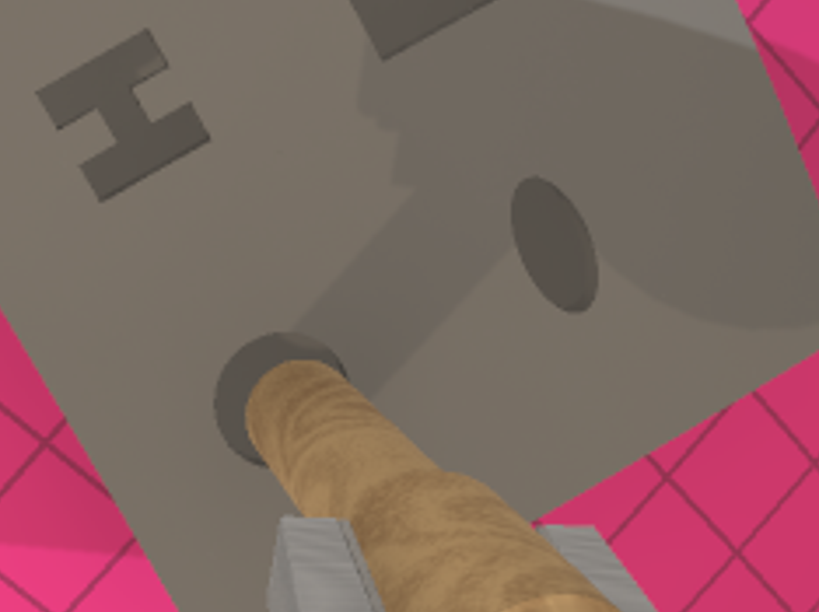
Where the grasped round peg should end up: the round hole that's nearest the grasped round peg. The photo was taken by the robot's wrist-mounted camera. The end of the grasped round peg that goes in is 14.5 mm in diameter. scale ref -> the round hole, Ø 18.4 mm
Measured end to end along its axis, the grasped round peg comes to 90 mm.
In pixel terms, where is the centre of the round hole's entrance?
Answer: [283, 401]
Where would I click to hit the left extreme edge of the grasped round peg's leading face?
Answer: [252, 411]
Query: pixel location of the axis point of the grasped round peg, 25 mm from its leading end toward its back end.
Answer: [347, 468]
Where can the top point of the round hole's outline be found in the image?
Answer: [287, 332]
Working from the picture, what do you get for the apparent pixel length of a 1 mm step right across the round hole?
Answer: 7.4
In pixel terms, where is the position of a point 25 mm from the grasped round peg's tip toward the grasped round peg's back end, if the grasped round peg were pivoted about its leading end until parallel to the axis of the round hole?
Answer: [347, 468]
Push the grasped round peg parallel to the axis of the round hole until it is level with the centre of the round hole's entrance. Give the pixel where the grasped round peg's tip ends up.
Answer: [293, 406]
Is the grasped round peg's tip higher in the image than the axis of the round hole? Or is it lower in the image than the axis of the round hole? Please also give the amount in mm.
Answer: 1 mm lower
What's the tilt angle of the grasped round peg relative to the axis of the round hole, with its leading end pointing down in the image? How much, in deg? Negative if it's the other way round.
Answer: 0
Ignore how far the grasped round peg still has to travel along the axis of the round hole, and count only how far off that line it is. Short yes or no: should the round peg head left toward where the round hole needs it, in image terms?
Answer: Yes
